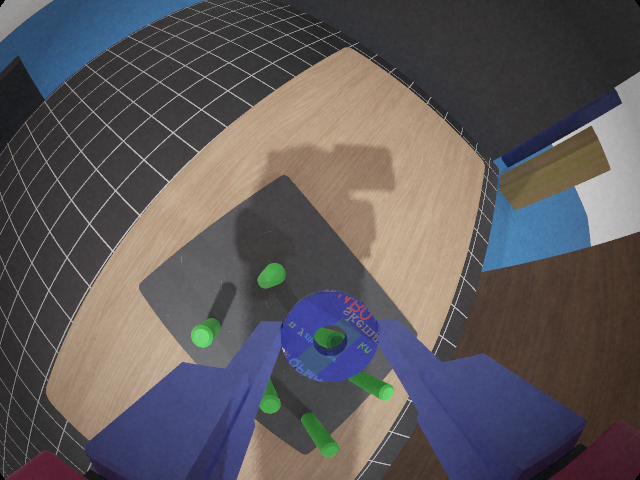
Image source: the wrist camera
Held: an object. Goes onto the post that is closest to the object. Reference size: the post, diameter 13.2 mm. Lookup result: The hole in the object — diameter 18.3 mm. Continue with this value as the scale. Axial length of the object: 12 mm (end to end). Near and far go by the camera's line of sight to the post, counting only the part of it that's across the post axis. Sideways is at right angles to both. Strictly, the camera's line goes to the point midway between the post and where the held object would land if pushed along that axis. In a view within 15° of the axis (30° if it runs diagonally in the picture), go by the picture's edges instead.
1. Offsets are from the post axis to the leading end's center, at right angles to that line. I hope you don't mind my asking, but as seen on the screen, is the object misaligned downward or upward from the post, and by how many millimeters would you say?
Upward, 4 mm
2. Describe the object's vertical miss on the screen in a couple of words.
Too far up
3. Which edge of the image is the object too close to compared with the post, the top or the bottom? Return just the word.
top
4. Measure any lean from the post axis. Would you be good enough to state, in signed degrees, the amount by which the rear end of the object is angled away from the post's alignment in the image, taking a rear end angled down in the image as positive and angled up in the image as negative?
+19°
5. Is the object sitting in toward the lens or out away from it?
in
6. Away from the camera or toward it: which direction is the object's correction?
Away from the camera.
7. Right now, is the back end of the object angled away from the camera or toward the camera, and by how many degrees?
Toward the camera, 12 degrees
